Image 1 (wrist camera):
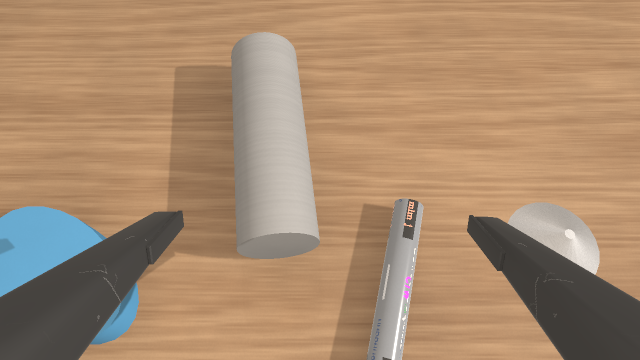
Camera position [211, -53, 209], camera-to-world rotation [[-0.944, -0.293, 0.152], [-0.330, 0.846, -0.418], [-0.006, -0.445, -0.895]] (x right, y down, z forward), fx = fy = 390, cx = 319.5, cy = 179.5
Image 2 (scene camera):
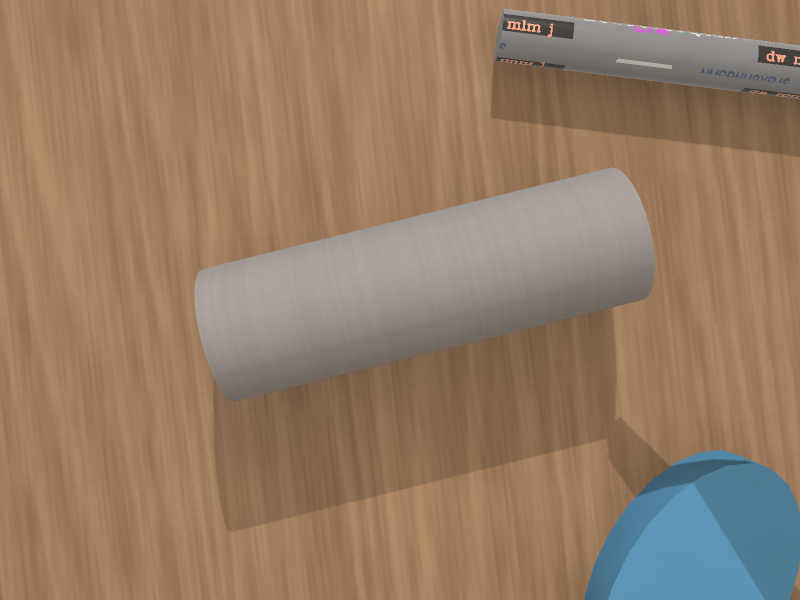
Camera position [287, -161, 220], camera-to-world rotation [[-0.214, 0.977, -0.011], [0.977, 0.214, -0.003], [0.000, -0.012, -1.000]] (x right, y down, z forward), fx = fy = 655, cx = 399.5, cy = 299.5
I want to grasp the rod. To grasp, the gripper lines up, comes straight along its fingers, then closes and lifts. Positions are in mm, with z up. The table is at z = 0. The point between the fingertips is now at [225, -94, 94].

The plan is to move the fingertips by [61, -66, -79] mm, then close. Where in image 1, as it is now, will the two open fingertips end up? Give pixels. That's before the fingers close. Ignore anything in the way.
[186, 135] and [337, 137]

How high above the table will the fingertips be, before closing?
15 mm

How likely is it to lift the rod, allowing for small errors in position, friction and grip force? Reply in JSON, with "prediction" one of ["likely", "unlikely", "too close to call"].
{"prediction": "likely"}

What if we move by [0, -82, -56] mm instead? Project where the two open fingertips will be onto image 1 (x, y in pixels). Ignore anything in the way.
[291, 118] and [458, 120]

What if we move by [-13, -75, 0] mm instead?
[303, 58] and [533, 61]

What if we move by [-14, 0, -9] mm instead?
[230, 241] and [502, 245]
